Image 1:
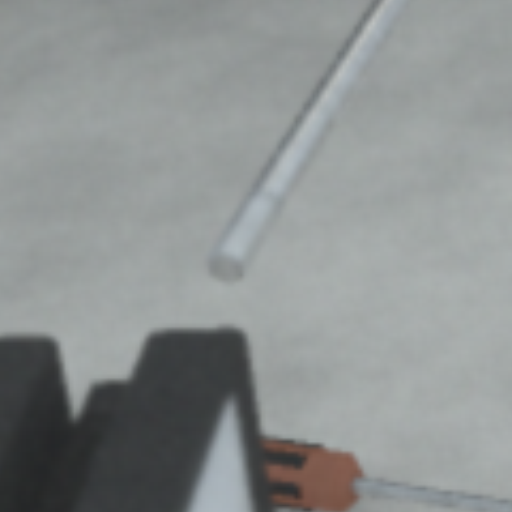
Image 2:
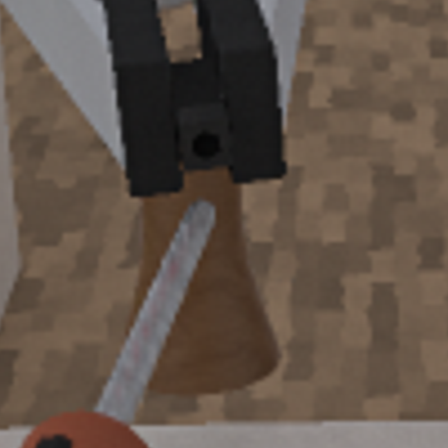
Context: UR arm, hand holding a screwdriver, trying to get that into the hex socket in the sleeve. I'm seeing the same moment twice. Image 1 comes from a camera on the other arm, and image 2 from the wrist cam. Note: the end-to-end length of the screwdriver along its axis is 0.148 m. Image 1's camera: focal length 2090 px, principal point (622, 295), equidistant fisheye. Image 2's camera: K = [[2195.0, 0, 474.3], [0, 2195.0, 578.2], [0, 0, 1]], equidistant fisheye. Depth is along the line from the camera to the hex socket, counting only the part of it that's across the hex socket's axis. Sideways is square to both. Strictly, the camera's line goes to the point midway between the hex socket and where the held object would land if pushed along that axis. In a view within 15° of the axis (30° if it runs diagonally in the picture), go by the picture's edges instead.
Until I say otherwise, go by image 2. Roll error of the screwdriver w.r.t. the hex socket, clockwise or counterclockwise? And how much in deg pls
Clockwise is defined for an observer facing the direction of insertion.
0°
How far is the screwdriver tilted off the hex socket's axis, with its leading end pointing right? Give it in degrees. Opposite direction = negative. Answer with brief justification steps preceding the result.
Leading end at (202, 212)
50 mm back along its center line: (138, 358)
If it were straight, that would be at (248, 410)
The difference has a component of 93.7 px left
At about 9.72 px/mm, that's 93.7 / 9.72 = 9.6 mm
Its rear end leans asin(9.6 / 50) = 11° that way, so its leading end points right
Answer: +11
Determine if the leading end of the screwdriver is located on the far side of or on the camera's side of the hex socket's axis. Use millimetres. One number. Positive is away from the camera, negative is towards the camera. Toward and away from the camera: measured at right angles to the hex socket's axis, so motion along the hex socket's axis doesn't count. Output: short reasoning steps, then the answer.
Image 2: leading end at (202, 212), hex socket at (206, 145)
Image 1: leading end at (223, 269), hex socket at (140, 419)
Let g be the gap along the axis, d the offset away from image 2's camera, and s the offset to the right in image 2
s ≈ -2.6 mm
In image 2 it looks 7.9 mm out along the axis: 0.39 g + 0.92 d + 0.01 s = 7.9
In image 1 it looks 14.8 mm out along the axis: 0.55 g - 0.78 d - 0.3 s = 14.8
Solving: g = 23.6 mm, d = -1.4 mm
Answer: -1.4
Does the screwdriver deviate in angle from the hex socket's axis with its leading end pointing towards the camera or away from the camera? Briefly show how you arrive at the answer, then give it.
Leading end at (202, 212)
50 mm back along its center line: (138, 358)
If it were straight, that would be at (248, 410)
The difference has a component of 69.7 px towards the camera
At about 8.49 px/mm, that's 69.7 / 8.49 = 8.2 mm
Its rear end leans asin(8.2 / 50) = 9° that way, so its leading end points away from the camera
Answer: away
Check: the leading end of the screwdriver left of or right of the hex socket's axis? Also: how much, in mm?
left, 2.6 mm
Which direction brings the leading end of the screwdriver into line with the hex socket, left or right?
right
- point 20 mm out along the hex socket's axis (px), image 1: (187, 301)
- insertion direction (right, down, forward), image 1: [0.00, 0.46, -0.89]
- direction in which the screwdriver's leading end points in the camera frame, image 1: [-0.21, 0.57, -0.79]
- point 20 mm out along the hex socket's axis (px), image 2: (221, 206)
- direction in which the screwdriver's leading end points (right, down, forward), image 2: [0.02, -0.45, 0.89]
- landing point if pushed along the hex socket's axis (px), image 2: (185, 140)
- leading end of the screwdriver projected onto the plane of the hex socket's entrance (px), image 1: (171, 405)
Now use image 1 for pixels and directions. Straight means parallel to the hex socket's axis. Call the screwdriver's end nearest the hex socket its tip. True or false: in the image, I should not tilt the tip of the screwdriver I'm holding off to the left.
True
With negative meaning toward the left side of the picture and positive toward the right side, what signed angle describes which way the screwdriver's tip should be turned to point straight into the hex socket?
+7°
